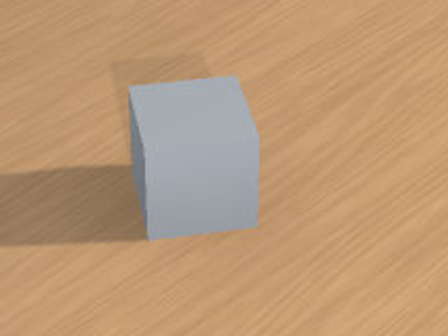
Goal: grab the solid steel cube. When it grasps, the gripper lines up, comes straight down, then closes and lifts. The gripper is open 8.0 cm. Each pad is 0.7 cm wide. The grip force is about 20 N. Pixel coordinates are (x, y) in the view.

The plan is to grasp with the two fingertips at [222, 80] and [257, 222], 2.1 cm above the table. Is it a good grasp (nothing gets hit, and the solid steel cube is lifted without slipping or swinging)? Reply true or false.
true
